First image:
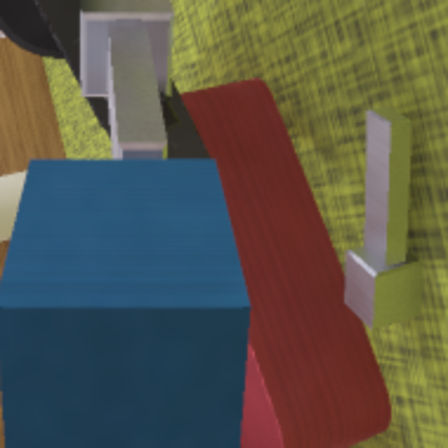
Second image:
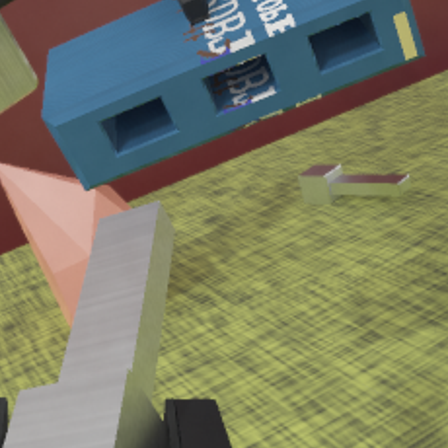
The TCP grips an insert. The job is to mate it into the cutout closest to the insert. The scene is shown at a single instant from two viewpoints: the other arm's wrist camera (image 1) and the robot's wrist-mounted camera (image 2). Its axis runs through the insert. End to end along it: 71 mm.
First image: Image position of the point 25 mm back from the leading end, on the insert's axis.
(133,110)

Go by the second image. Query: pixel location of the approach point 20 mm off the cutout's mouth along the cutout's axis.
(143,174)

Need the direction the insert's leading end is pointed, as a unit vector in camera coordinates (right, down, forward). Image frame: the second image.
[0.15, -0.60, 0.79]

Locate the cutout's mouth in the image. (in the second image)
(138,126)

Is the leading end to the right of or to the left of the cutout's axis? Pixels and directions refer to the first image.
right

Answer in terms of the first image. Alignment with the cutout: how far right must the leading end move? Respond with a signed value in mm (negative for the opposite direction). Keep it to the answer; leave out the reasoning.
-3.9

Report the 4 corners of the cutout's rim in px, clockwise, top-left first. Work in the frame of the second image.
(100,123), (160,97), (176,130), (117,154)

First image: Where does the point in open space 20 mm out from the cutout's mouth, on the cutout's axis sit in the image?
(117,227)

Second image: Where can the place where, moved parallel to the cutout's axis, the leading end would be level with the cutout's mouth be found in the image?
(131,145)

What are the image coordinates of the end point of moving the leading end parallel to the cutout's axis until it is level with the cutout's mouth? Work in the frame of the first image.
(145,265)

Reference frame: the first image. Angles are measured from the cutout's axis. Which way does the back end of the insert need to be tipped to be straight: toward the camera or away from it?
The back end needs to be tipped away from the camera.

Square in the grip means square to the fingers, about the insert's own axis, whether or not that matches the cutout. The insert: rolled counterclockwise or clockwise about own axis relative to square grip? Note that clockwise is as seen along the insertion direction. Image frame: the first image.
counterclockwise

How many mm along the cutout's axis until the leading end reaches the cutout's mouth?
29.7 mm

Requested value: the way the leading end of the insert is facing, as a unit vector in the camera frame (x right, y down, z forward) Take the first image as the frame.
[0.04, 0.58, -0.82]

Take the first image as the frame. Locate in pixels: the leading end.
(141,181)

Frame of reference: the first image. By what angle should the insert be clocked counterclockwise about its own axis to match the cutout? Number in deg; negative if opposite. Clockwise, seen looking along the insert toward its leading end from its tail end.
-1

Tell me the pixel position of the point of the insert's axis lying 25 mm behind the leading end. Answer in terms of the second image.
(121,307)

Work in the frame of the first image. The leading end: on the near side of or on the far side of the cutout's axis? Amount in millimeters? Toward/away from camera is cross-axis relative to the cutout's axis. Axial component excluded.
3.5 mm to the near side

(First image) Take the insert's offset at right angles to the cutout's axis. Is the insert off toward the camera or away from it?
toward

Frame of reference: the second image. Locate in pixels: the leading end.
(137,222)

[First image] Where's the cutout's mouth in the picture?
(117,289)

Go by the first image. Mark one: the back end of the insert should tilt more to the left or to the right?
right

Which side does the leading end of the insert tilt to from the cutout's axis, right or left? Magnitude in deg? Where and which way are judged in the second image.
9° right

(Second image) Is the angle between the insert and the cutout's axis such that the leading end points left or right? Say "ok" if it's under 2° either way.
right
